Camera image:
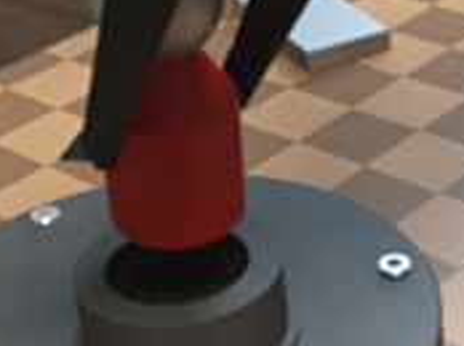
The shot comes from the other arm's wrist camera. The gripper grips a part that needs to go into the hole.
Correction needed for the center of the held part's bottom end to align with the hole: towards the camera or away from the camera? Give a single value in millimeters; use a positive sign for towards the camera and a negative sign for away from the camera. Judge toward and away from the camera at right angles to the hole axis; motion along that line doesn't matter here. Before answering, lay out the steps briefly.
Bottom at (178,210), hole at (177,263)
Gap along the axis ≈ 7.4 mm
Pushed straight in, it lands at (183,243)
Its miss has a component of 18.9 px away from the camera
Scale that way ≈ 2.92 px/mm
Offset = 18.9 / 2.92 = 6.5 mm
Answer: 6.5
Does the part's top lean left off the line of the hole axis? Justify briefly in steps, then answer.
Bottom at (178,210)
30 mm back along its center line: (164,67)
If it were straight, that would be at (156,62)
The difference has a component of 7.2 px right
At about 5.88 px/mm, that's 7.2 / 5.88 = 1.2 mm
Its top leans asin(1.2 / 30) = 2° that way, so its bottom points left
Answer: no
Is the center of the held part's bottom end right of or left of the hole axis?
right
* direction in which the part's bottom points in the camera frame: [0.00, 0.80, 0.60]
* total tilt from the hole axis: 5 deg
